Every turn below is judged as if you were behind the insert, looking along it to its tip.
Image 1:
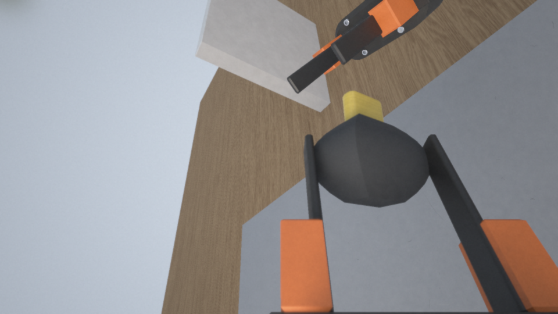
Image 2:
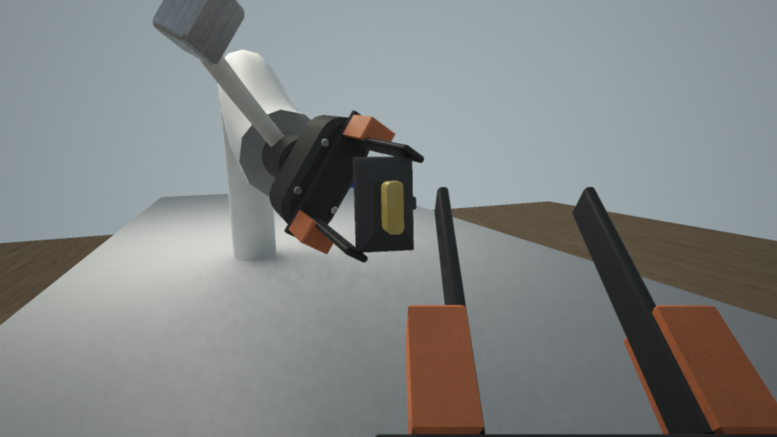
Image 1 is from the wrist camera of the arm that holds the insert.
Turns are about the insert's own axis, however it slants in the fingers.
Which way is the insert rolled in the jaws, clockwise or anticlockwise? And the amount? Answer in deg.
31° clockwise
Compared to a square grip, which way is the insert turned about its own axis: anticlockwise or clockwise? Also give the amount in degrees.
31° clockwise
